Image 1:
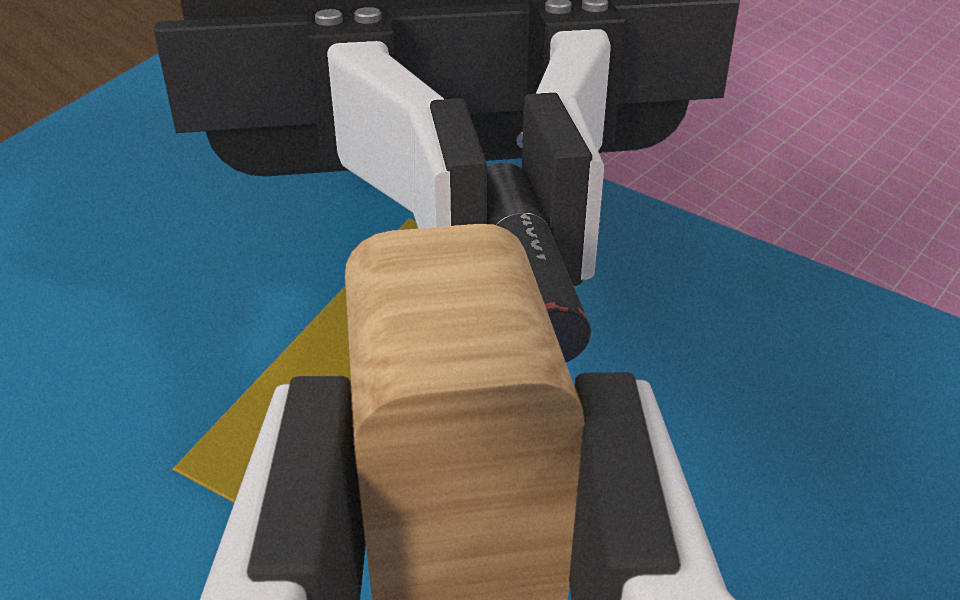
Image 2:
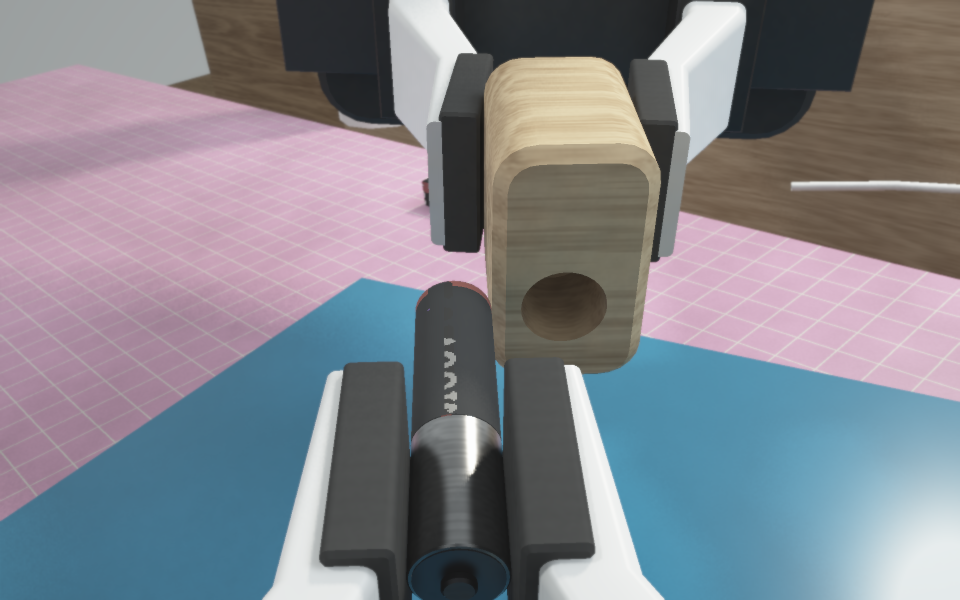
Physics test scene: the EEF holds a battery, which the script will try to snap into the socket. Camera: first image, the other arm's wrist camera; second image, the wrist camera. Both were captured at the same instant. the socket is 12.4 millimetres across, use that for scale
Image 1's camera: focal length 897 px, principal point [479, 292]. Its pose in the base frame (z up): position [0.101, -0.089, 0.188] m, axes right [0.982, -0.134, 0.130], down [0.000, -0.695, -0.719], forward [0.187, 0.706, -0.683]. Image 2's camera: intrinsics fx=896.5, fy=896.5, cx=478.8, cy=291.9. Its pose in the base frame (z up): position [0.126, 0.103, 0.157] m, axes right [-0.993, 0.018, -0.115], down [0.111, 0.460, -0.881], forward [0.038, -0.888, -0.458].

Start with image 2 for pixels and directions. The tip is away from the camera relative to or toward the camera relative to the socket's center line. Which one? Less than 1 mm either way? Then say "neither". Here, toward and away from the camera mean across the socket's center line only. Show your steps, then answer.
Image 2: tip at [453, 309], socket at [564, 307]
Image 1: tip at [555, 339], socket at [445, 376]
Let g be the gap along the axis, d the offset away from image 2's camera, and s the offset to the right in image 2
s ≈ -15.5 mm
In image 2 it looks -2.5 mm out along the axis: 0.62 g + 0.78 d + 0.08 s = -2.5
In image 1 it looks 2.2 mm out along the axis: 0.66 g - 0.74 d + 0.16 s = 2.2
Solving: g = 2.8 mm, d = -3.8 mm
Answer: Toward
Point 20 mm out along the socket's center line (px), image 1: [429, 292]
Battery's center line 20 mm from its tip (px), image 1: [527, 261]
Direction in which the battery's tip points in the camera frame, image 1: [0.15, 0.57, -0.80]
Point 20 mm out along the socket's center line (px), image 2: [582, 404]
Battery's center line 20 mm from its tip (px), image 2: [455, 410]
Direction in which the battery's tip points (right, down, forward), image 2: [-0.04, -0.59, 0.80]
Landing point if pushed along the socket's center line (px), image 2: [453, 297]
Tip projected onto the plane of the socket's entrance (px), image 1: [559, 352]
